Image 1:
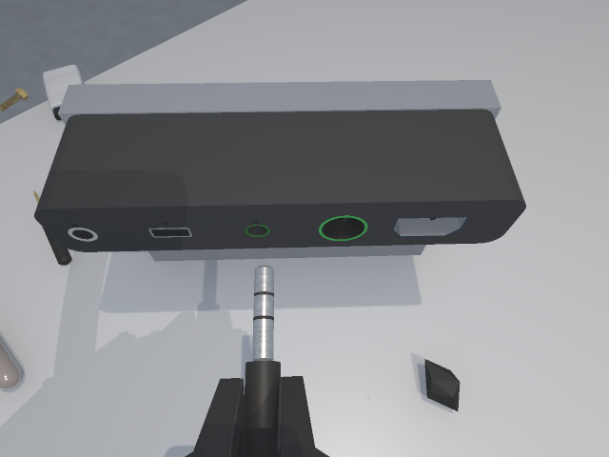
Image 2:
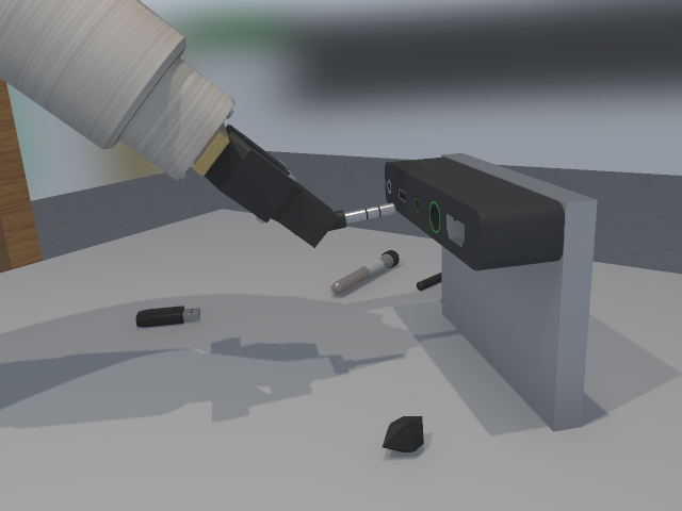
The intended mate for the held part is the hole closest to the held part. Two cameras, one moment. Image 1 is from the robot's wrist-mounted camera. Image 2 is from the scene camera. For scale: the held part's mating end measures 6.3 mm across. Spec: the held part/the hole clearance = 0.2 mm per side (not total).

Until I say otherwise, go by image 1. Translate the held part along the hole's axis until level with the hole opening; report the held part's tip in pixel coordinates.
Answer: (265, 229)

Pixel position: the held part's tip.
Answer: (264, 267)

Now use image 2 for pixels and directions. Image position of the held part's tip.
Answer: (394, 207)

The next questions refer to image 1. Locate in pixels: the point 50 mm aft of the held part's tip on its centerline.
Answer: (261, 437)

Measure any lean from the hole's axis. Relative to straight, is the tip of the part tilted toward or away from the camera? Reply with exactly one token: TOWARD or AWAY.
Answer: TOWARD

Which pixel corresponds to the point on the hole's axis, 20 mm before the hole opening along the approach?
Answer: (255, 284)

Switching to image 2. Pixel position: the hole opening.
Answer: (417, 205)

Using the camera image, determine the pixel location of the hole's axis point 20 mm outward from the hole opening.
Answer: (383, 208)

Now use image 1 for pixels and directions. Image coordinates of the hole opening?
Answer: (257, 230)

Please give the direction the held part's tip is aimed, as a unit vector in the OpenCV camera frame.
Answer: [-0.03, -0.91, 0.41]

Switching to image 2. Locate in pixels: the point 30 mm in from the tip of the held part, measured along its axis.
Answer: (343, 218)

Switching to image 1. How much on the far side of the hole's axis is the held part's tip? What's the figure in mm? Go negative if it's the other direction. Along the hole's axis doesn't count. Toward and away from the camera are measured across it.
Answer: -1

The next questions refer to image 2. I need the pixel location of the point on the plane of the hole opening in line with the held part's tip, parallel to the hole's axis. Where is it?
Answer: (418, 205)
